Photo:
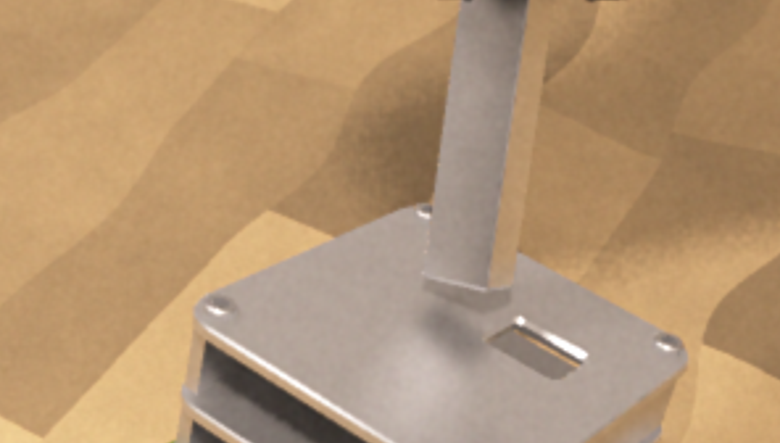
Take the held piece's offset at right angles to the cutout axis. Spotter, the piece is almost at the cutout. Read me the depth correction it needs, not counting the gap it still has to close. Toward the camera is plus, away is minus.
+6.3 mm
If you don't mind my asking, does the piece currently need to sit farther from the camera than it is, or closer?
closer
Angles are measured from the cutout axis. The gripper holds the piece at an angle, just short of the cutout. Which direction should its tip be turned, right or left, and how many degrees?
Left, 7.3 degrees
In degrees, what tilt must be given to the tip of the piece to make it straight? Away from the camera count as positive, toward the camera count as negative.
+20.0°
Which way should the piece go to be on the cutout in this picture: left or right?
right
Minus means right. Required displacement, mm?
-15.0 mm
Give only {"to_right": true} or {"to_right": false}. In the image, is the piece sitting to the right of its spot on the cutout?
{"to_right": false}
